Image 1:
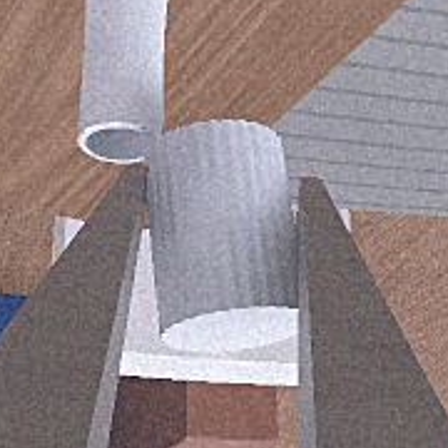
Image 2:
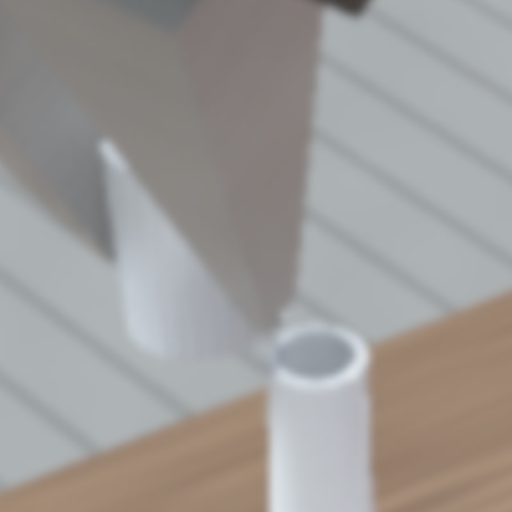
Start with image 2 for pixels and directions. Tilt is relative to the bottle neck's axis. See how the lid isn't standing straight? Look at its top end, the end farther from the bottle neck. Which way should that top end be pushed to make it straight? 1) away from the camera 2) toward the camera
2
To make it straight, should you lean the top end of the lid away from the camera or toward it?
toward
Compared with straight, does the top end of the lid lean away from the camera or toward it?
away
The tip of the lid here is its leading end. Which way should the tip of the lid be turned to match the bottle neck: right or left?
Left
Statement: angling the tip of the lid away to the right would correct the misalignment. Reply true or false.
false
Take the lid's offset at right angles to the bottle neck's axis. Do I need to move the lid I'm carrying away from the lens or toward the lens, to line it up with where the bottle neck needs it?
I need to move it toward the lens.
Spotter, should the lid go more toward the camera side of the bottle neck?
Yes
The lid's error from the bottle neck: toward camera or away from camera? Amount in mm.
Away from camera, 4 mm.
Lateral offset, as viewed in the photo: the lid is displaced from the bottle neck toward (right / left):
Left
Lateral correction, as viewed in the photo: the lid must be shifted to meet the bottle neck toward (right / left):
Right
